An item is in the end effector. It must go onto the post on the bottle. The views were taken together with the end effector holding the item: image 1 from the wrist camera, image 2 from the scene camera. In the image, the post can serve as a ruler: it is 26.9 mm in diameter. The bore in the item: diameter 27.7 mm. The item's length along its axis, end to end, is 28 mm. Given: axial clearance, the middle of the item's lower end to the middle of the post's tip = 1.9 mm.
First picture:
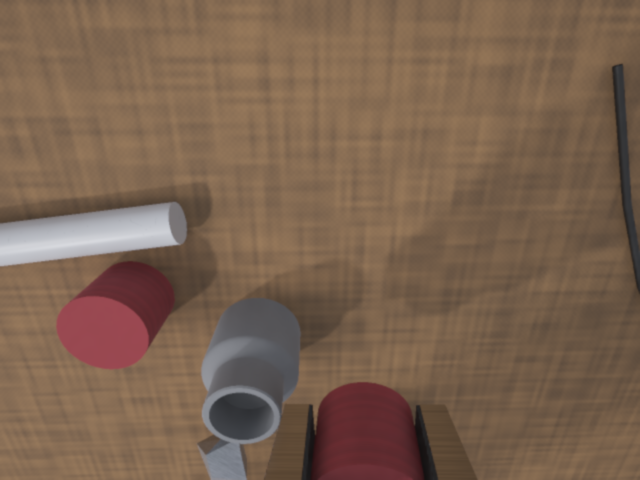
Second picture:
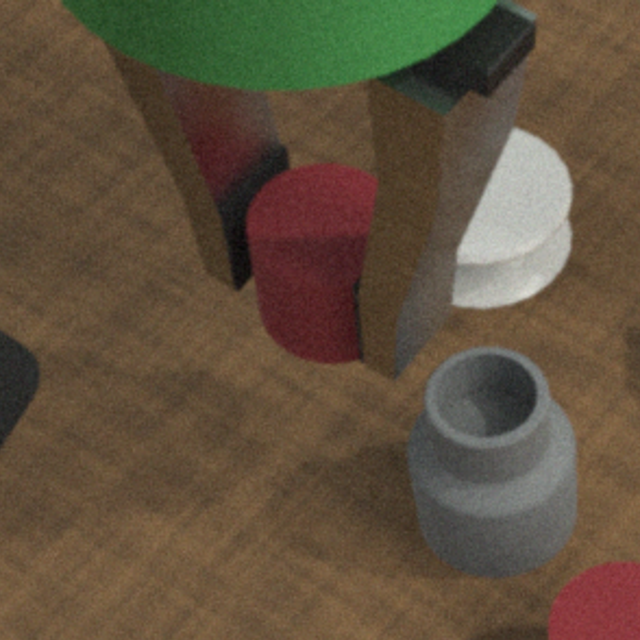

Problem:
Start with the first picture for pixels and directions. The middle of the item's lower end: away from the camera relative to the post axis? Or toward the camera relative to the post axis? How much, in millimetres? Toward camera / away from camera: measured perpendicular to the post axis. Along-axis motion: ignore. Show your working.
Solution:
The first picture: leading end at x=364, y=417, post at x=241, y=417
The second picture: leading end at x=332, y=304, post at x=486, y=395
Let g be the gap along the axis, d the offset away from the first picture's camera, and s the offset to the right in the first picture
s ≈ 41.6 mm
In the first picture it looks -5.1 mm out along the axis: 0.76 g + 0.64 d - 0.13 s = -5.1
In the second picture it looks -31.6 mm across the axis (right is positive): 0.68 d - 0.73 s = -31.6
Solving: g = 1.9 mm, d = -1.8 mm
Final answer: toward, 1.8 mm

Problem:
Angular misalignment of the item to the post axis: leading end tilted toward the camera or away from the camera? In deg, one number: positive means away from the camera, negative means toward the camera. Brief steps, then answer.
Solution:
Leading end at x=364, y=417
20 mm back along its center line: x=366, y=476
If it were straight, that would be at x=374, y=476
The difference has a component of 0.3 px away from the camera
At about 2.36 px/mm, that's 0.3 / 2.36 = 0.1 mm
Its tail end leans asin(0.1 / 20) = 0° that way
Final answer: 0

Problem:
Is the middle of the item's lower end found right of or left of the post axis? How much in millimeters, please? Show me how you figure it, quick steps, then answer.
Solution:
Leading end at x=364, y=417, post at x=241, y=417
Gap along the axis ≈ 1.9 mm
Pushed straight on, it lands at x=363, y=412
Its miss has a component of 121.9 px right
Scale that way ≈ 2.93 px/mm
Offset = 121.9 / 2.93 = 41.6 mm
Final answer: right, 41.6 mm

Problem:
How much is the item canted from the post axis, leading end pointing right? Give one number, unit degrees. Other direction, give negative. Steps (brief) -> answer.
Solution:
Leading end at x=364, y=417
20 mm back along its center line: x=366, y=476
If it were straight, that would be at x=374, y=476
The difference has a component of 7.8 px left
At about 3.47 px/mm, that's 7.8 / 3.47 = 2.2 mm
Its tail end leans asin(2.2 / 20) = 6° that way, so its leading end points right
Final answer: 6
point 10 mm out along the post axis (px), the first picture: x=236, y=443
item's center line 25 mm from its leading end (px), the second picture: x=326, y=232
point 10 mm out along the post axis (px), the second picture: x=483, y=366
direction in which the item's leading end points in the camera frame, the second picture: [-0.10, 0.44, 0.89]
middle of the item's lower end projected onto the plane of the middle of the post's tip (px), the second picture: x=333, y=309
